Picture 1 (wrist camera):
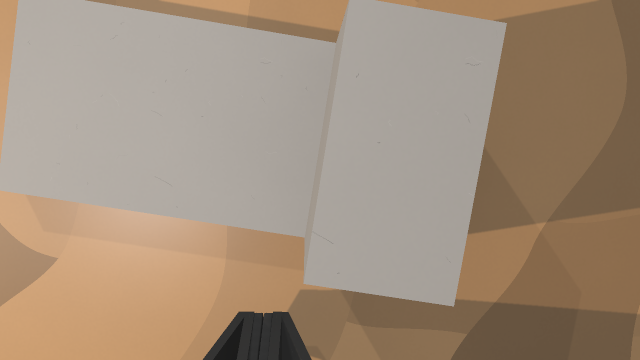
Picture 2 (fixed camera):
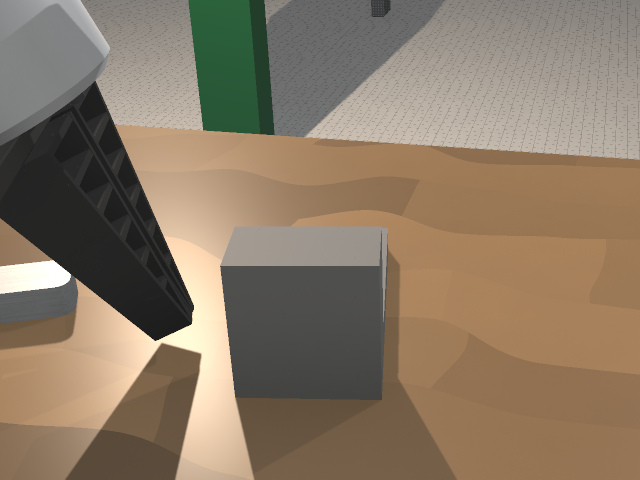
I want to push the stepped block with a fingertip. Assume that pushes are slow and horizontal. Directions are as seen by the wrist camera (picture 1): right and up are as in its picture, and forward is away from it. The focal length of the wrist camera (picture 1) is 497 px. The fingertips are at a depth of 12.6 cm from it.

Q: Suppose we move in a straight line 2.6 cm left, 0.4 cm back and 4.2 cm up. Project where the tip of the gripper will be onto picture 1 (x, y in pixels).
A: (158, 167)

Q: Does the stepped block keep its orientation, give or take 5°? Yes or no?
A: No

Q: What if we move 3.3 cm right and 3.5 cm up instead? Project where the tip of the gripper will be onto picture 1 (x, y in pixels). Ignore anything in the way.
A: (394, 196)

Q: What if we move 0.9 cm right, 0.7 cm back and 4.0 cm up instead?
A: (300, 173)
